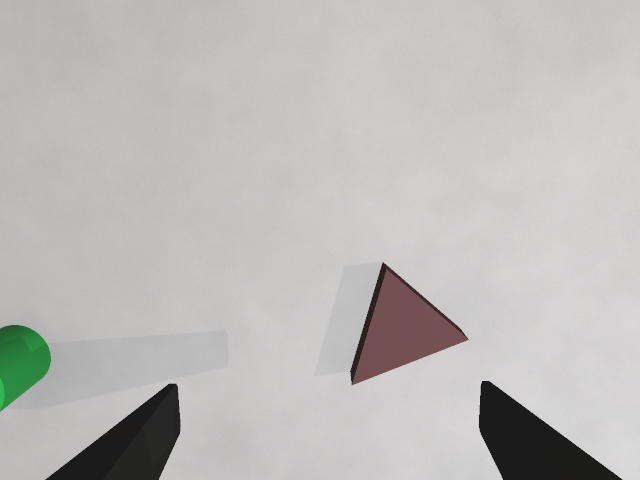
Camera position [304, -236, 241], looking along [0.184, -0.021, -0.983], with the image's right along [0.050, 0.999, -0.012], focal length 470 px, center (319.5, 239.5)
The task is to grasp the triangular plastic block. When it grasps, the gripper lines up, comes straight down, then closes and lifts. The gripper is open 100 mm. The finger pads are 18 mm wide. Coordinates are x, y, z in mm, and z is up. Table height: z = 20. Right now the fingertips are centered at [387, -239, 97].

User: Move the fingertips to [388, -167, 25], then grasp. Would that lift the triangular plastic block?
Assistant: No.
